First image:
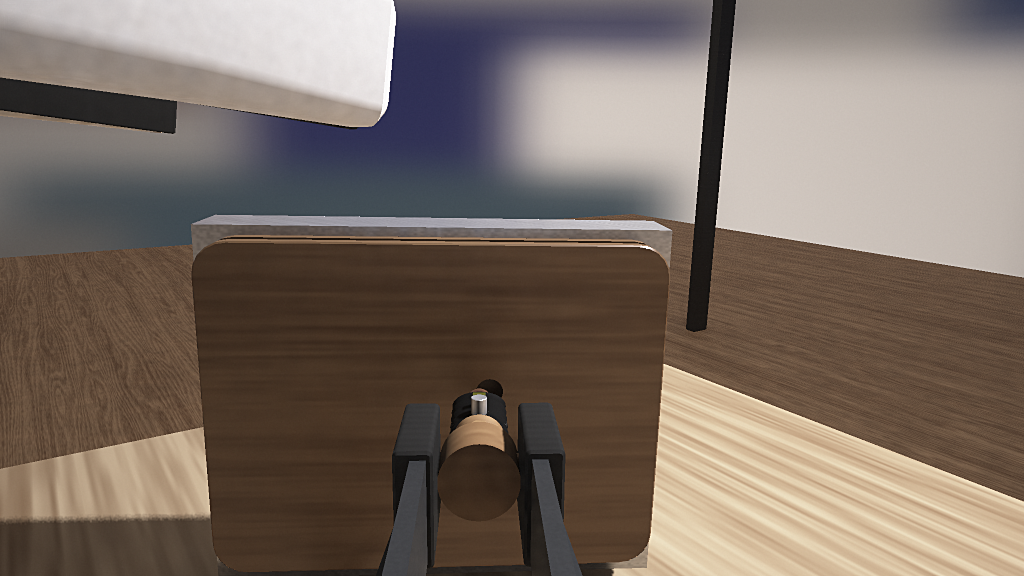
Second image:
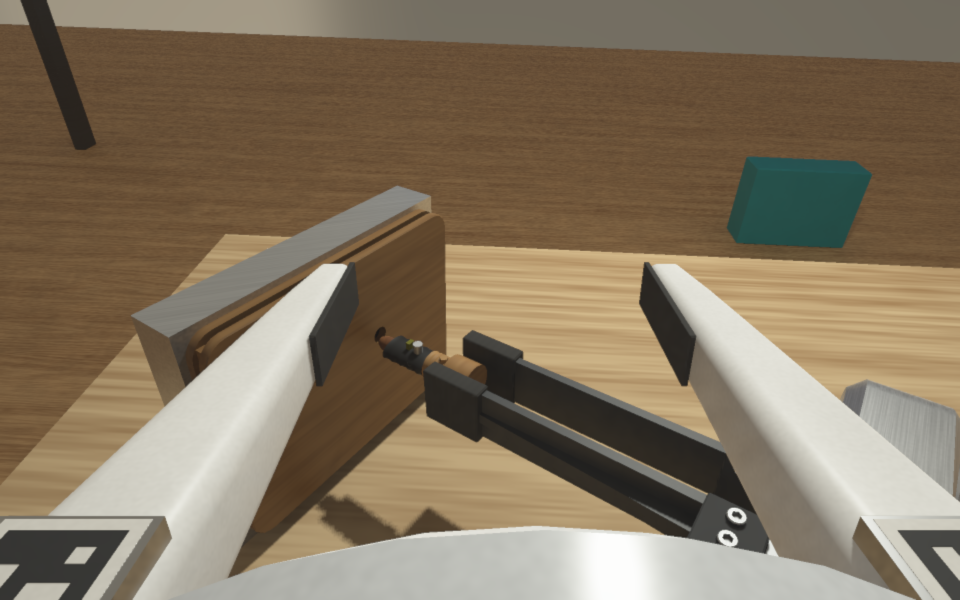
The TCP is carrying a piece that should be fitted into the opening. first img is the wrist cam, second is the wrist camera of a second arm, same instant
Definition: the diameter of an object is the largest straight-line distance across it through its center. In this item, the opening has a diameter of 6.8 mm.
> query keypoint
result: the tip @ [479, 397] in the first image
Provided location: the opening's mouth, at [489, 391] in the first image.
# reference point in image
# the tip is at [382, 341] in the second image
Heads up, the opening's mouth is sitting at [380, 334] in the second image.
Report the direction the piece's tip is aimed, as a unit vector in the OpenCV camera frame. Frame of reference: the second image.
[-0.82, -0.32, 0.47]

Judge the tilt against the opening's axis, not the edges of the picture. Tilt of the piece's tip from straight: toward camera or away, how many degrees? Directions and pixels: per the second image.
Away, 2°

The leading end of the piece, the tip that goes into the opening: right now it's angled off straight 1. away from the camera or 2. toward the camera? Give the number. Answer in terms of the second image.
1

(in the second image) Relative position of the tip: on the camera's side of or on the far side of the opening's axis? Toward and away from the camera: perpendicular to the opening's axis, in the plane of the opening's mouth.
Camera's side

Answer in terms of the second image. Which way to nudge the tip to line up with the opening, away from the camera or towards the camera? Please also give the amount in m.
Away, 0.0019 m

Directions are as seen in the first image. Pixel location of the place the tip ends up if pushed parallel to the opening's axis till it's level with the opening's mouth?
[478, 392]

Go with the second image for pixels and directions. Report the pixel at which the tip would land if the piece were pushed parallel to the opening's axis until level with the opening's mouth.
[375, 338]

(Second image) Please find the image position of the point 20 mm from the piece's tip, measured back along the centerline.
[421, 359]

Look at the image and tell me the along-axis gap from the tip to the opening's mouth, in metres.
0.0034 m

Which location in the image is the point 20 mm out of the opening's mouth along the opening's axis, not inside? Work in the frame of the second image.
[420, 352]

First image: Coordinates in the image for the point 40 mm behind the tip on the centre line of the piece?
[479, 471]

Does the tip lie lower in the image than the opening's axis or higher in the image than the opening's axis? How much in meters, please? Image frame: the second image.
Lower, 0.0020 m

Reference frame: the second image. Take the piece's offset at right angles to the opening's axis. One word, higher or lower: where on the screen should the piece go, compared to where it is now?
higher

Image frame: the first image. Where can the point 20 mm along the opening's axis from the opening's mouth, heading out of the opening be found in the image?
[493, 424]
